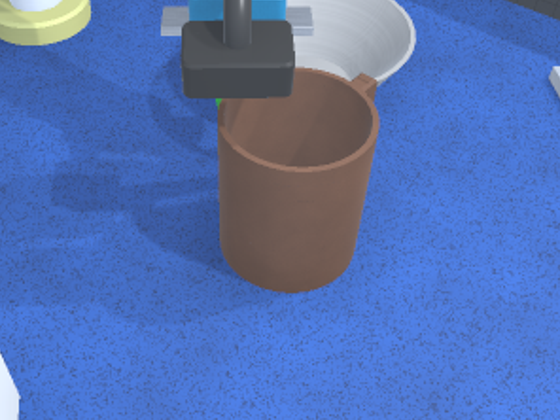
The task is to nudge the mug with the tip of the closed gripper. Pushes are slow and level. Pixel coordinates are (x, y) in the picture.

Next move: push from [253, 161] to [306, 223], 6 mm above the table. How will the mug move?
It slides, and turns clockwise by about 20° (seen from above).
